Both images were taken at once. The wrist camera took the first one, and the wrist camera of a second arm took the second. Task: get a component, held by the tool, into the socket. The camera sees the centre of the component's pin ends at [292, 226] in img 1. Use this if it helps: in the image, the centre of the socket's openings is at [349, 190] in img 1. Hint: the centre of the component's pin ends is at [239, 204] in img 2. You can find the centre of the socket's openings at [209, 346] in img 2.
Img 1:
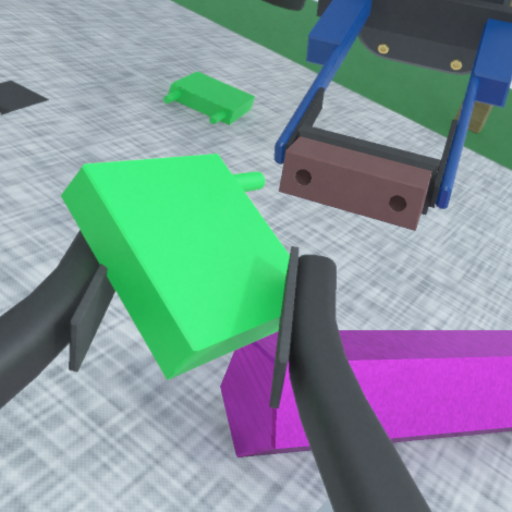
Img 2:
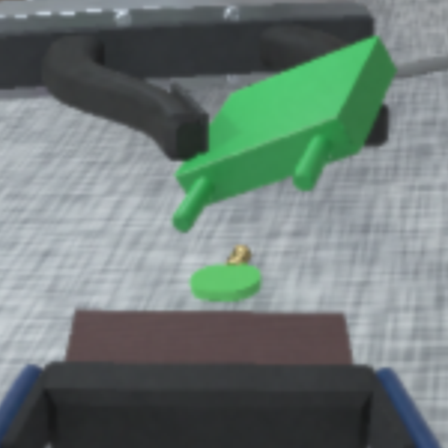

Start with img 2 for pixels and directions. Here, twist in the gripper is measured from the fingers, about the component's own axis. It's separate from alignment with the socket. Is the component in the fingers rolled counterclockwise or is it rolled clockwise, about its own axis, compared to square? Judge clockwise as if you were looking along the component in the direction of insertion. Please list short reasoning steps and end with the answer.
Across its tip, its midline runs from [234, 195] to [245, 213]
Square in the fingers, that would run from [240, 194] to [238, 213]
So it's rolled about 36° clockwise
Answer: Clockwise
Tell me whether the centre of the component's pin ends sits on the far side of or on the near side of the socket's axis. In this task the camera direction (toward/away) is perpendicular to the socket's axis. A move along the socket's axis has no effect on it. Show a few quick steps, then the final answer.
Img 2: tip at [239, 204], socket at [209, 346]
Img 1: tip at [292, 226], socket at [349, 190]
Let g be the gap along the axis, d the offset away from img 2's camera, and s the offset to the right in img 2
s ≈ 5.8 mm
In img 2 it looks 27.4 mm out along the axis: 0.53 g - 0.85 d + 0.03 s = 27.4
In img 1 it looks 14.6 mm out along the axis: 0.4 g + 0.88 d + 0.26 s = 14.6
Solving: g = 43.5 mm, d = -4.9 mm
Answer: Near side
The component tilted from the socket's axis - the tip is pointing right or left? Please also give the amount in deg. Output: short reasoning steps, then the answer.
Tip at [239, 204]
50 mm back along its center line: [307, 90]
If it were straight, that would be at [235, 114]
The difference has a component of 71.0 px right
At about 4.32 px/mm, that's 71.0 / 4.32 = 16.4 mm
Its rear end leans asin(16.4 / 50) = 19° that way, so its tip points left
Answer: Left, 19°
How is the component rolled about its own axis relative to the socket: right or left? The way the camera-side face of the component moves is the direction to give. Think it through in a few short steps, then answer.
Across its tip, its midline runs from [234, 195] to [245, 213]
Matched to the socket, that would run from [239, 194] to [239, 213]
So it's rolled about 31° left
Answer: Left
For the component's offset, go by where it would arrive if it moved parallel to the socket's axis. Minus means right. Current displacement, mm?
-5.8 mm
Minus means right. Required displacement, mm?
5.8 mm
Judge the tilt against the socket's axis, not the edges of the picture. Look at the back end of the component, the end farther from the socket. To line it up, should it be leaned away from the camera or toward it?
Away
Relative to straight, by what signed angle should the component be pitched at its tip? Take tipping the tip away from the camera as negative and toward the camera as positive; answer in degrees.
+8°
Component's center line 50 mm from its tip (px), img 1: [143, 262]
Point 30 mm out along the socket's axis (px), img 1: [324, 229]
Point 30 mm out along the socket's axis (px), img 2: [210, 259]
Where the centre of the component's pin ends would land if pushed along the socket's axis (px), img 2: [245, 320]
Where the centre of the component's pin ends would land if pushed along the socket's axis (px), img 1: [334, 170]
